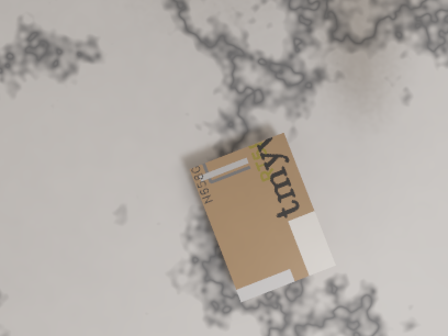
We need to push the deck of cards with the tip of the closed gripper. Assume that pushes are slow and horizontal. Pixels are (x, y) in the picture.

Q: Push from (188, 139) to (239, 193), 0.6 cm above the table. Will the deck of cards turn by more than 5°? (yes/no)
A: no
